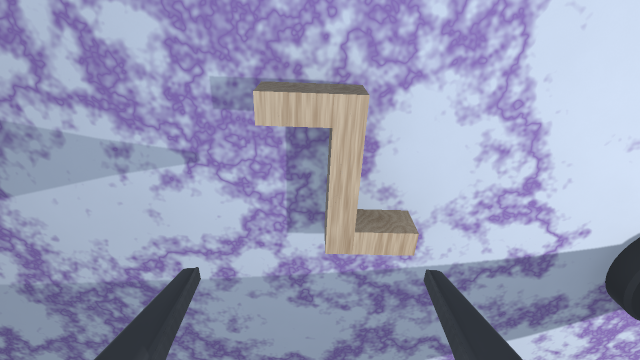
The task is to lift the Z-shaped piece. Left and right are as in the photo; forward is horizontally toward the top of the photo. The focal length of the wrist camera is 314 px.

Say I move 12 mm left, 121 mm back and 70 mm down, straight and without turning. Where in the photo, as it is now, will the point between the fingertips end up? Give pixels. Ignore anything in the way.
(298, 330)

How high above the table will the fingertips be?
34 mm

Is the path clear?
Yes
